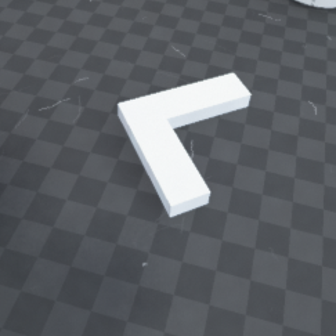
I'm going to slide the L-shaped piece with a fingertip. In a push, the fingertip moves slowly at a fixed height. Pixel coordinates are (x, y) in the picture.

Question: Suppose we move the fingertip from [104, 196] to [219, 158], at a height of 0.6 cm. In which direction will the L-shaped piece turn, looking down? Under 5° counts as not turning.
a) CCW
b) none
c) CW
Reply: a

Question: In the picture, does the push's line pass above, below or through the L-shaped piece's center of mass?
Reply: Below it

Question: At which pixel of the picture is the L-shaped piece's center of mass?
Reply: [178, 127]

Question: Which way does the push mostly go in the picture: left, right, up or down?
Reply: right
